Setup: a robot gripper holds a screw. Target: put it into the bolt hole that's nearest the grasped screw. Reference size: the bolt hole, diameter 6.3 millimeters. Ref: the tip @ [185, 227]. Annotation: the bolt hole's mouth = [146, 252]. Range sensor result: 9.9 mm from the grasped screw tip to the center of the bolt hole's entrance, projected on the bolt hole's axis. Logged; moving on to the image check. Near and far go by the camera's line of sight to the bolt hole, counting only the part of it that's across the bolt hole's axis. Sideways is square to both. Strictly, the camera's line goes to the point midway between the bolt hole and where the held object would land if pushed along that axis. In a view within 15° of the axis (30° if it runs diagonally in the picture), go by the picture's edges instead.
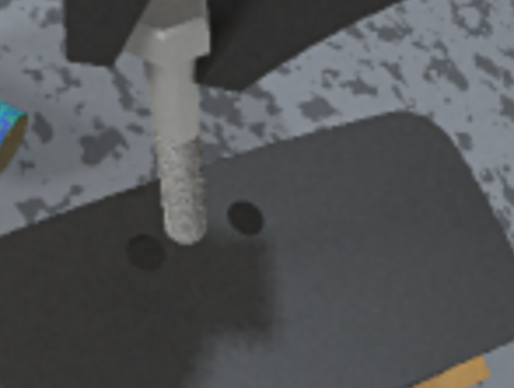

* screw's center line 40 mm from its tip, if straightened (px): [271, 72]
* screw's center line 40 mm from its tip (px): [164, 22]
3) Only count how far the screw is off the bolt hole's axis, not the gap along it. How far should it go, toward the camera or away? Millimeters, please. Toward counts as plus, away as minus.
+2.1 mm
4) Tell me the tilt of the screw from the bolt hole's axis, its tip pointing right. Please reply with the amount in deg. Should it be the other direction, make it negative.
+18
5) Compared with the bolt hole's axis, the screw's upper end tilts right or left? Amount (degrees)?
left, 18°
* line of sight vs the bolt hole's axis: 26°
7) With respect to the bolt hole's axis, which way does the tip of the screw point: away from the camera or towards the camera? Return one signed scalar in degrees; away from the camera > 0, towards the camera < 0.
-1
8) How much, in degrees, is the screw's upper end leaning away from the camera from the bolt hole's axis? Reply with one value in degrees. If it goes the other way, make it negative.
+1
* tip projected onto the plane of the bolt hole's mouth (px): [170, 253]
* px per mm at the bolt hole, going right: 6.5
